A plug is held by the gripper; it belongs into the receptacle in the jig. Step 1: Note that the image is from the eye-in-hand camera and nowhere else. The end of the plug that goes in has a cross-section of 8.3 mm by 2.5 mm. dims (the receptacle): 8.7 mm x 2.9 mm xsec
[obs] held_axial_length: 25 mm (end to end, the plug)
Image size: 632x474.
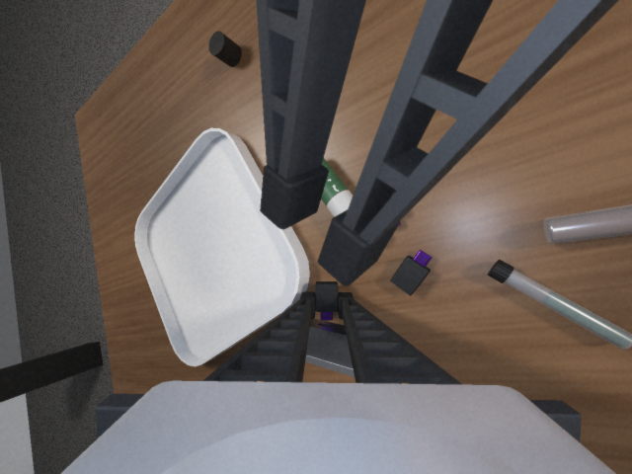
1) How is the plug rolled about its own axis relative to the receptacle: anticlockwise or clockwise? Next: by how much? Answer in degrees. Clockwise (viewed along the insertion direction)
Can't tell exactly from this view: somewhere between 23° anticlockwise and 62° anticlockwise. I'd look again from closer, or from another side.

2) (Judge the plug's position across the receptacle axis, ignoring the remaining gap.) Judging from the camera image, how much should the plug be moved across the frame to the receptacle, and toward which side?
1 mm toward the left

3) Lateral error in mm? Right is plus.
1 mm

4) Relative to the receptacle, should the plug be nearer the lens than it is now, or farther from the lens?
Nearer

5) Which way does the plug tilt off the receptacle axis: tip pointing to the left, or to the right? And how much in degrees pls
1° right

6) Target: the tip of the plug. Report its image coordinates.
(326,320)

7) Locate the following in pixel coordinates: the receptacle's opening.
(324,325)

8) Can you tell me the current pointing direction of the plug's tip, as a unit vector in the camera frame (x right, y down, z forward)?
[0.00, 1.00, 0.06]

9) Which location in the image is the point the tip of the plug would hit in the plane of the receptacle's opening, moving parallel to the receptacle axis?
(326,322)

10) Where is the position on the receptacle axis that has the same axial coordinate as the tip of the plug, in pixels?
(324,323)
